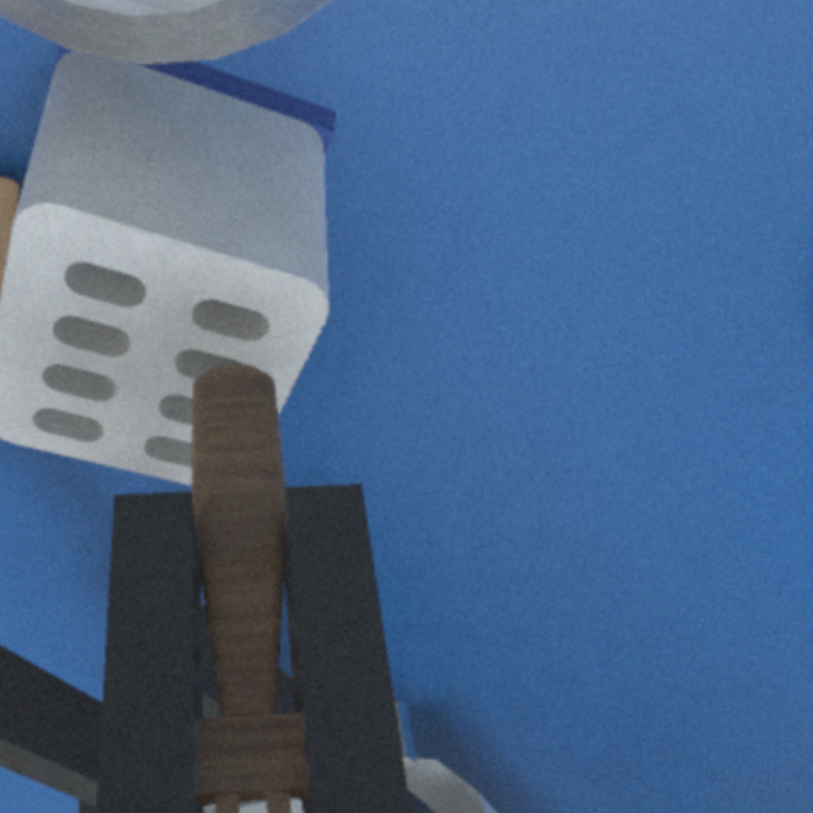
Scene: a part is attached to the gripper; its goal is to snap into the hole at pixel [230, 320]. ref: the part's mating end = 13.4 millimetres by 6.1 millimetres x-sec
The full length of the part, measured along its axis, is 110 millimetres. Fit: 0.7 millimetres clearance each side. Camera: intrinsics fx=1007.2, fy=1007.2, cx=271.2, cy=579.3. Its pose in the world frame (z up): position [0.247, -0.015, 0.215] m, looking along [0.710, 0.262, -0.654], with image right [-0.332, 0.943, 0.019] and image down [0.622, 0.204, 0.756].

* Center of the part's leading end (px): [233, 374]
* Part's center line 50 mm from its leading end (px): [243, 587]
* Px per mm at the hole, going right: 5.4
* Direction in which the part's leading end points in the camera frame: [-0.05, -0.70, 0.72]
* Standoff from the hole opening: 24.2 mm
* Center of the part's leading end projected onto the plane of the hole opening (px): [237, 280]

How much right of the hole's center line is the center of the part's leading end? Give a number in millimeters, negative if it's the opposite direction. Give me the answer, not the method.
0.9

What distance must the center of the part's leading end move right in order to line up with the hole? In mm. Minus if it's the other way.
-0.9

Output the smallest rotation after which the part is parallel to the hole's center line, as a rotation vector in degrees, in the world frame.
[0, 11, 0]

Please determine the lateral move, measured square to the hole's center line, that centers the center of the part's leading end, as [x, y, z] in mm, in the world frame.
[8.9, 1.5, -0.8]

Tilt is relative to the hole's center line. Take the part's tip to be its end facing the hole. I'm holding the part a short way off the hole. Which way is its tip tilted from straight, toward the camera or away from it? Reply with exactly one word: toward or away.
away

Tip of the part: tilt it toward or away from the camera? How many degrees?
Toward, 10.2°

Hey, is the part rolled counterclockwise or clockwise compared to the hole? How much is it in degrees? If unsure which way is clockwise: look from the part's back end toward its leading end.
Counterclockwise, 19.9°

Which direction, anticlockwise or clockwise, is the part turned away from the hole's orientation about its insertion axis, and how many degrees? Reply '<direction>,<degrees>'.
anticlockwise,19.9

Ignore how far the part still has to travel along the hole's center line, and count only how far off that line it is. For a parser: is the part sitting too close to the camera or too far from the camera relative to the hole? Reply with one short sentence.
It is too close to the camera.

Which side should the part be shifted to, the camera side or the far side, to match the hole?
The far side, 9.1 mm.

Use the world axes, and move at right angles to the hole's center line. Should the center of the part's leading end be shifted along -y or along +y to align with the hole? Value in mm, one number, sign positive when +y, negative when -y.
1.5
